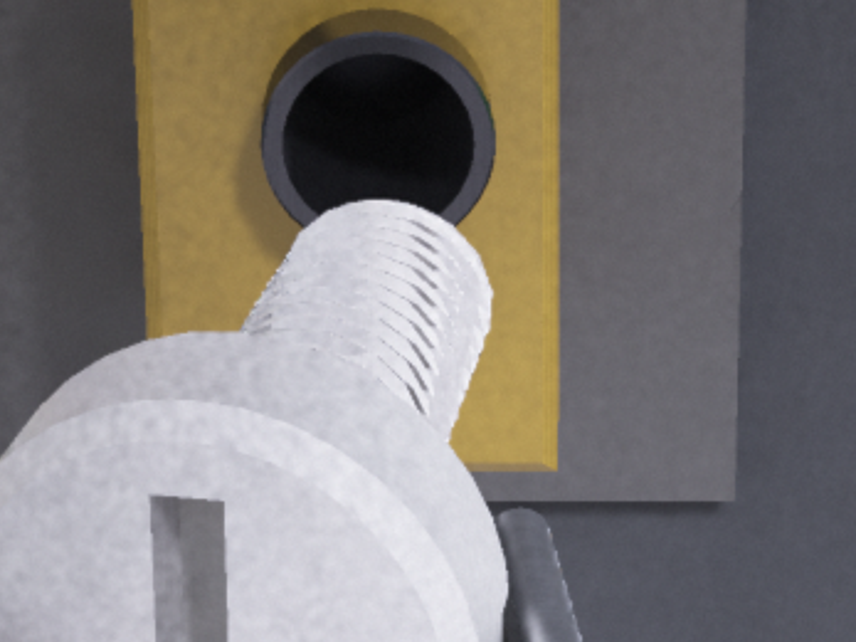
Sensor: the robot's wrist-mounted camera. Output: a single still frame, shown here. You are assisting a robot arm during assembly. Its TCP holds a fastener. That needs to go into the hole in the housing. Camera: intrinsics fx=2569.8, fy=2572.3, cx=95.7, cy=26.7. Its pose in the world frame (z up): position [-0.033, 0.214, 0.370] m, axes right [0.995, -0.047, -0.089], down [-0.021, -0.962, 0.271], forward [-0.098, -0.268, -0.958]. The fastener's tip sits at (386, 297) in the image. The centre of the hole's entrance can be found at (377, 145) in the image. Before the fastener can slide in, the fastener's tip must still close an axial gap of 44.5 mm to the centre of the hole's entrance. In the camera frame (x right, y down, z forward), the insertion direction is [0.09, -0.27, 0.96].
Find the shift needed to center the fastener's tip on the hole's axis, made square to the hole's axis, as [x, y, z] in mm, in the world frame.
[-0.1, -0.1, 0.0]

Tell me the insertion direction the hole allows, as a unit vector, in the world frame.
[0.00, 0.00, -1.00]

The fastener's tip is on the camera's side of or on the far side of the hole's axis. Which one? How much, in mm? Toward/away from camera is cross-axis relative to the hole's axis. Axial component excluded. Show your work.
Tip at (386, 297), hole at (377, 145)
Gap along the axis ≈ 44.5 mm
Pushed straight in, it lands at (378, 144)
Its miss has a component of 1.2 px towards the camera
Scale that way ≈ 8.78 px/mm
Offset = 1.2 / 8.78 = 0.1 mm
Final answer: camera's side, 0.1 mm

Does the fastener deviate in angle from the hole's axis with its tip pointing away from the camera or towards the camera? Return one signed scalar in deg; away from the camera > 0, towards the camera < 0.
1

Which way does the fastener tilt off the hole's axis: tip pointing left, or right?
right

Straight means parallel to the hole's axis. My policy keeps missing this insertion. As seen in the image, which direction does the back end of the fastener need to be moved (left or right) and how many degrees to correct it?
Right, 11 degrees

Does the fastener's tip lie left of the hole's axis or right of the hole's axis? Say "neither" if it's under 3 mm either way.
neither

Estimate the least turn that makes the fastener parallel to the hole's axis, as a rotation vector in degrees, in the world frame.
[1, 11, 0]
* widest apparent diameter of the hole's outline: 192 px
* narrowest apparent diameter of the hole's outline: 180 px
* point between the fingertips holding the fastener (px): (218, 556)
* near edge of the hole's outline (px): (373, 53)
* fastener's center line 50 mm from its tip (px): (263, 538)
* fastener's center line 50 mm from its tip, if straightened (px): (399, 551)
